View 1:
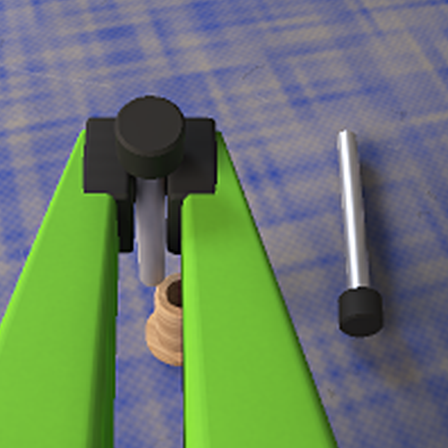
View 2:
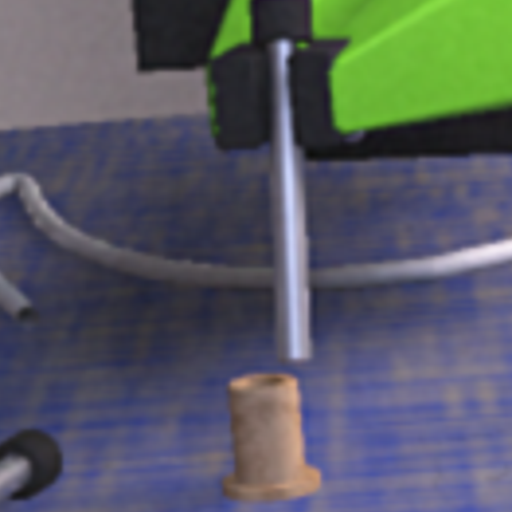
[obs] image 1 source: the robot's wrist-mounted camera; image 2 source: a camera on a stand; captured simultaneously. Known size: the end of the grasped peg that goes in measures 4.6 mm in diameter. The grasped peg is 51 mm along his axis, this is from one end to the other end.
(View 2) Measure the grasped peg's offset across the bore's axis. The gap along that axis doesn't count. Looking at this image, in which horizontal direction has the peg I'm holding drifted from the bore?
To the right.

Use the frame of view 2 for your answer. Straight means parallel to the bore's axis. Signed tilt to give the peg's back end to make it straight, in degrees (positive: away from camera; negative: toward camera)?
-11.4°

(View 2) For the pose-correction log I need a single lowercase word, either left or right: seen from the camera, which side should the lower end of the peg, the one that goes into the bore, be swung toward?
right

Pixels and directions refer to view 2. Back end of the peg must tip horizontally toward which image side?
Left

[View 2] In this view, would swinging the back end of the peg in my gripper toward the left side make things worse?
No

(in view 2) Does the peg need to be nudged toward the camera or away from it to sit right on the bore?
Away from it

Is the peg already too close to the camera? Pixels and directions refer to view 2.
Yes

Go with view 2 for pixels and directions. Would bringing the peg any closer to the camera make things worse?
Yes
